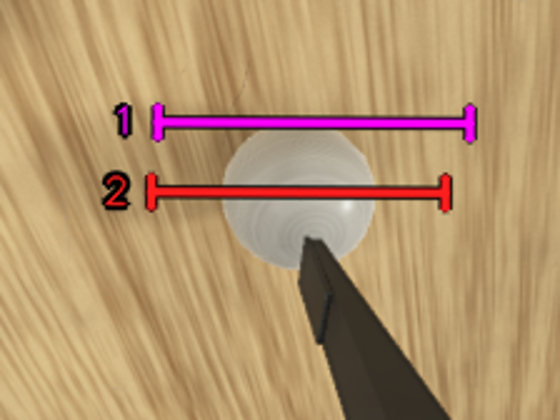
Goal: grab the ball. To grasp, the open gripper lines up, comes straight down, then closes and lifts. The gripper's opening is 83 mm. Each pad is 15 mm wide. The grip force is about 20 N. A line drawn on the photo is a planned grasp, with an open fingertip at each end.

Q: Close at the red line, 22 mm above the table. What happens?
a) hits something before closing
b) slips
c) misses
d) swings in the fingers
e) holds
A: e
